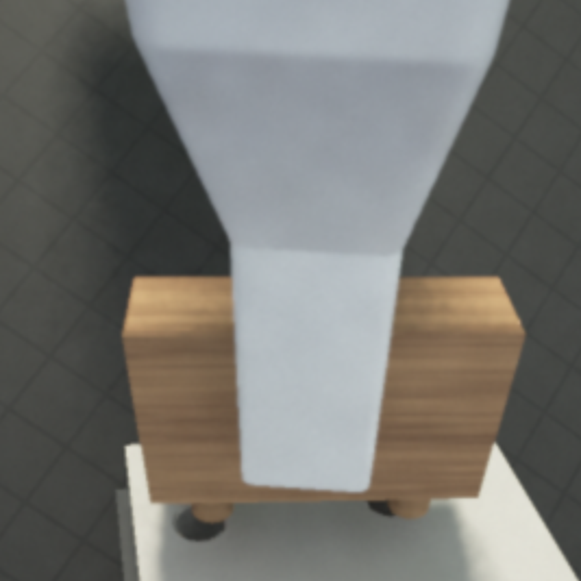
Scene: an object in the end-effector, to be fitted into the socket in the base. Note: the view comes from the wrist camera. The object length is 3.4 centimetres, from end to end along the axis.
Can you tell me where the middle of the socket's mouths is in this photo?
[296, 508]
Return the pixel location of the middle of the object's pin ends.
[311, 508]
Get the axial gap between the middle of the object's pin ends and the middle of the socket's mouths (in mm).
0.8
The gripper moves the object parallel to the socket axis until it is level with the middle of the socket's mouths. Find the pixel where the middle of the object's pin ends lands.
[310, 512]
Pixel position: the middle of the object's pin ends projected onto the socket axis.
[297, 504]
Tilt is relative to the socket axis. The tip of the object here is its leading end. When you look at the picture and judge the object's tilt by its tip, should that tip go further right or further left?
The tip should go further left.
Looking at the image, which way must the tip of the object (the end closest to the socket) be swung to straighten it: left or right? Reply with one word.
left
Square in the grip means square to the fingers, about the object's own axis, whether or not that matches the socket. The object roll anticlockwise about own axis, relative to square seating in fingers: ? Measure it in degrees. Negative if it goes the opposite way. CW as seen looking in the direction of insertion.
7
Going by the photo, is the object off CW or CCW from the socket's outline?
It's off 10° CW.
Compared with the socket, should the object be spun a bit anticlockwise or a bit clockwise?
anticlockwise
